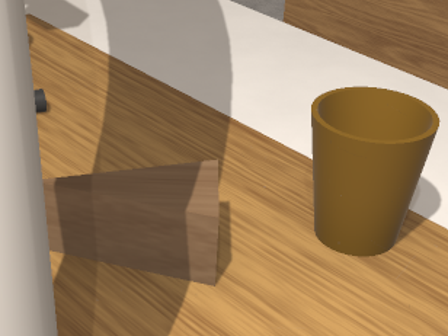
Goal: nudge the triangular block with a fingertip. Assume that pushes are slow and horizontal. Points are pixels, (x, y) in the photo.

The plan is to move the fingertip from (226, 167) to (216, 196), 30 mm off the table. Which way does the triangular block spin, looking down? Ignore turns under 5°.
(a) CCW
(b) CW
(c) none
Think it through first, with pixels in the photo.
In the photo, it goes mostly down.
The center of mass is at (155, 219). Projected to the push's height, it's at (155, 206).
The push's line passes right of the center of mass.
Pushing down, right of the center of mass, turns it clockwise.
Answer: b
